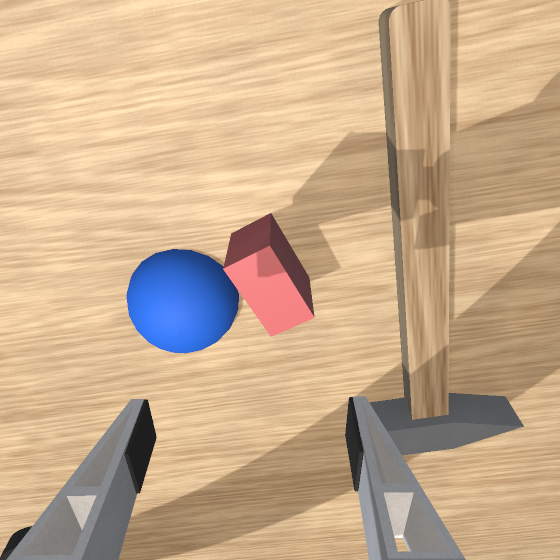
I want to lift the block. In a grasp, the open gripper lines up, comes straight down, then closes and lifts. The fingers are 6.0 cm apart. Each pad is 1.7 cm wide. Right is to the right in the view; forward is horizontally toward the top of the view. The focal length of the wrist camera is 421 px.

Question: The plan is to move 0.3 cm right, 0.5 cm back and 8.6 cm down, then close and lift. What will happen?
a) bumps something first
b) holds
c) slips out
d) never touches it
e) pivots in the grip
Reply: b
